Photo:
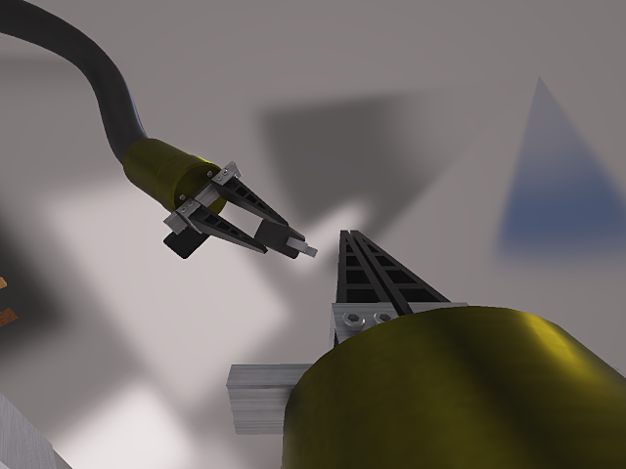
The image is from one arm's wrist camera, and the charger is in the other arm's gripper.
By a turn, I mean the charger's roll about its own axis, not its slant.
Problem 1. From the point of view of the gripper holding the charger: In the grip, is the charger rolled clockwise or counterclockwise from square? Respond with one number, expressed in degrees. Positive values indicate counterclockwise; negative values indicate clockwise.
-20
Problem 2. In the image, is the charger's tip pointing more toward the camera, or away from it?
toward
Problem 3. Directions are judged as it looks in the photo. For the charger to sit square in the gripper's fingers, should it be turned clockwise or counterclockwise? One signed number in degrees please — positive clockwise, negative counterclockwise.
+20
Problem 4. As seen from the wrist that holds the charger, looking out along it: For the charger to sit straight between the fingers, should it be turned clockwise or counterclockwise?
counterclockwise
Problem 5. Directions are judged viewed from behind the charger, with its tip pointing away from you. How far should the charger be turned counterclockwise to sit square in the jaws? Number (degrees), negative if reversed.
+20
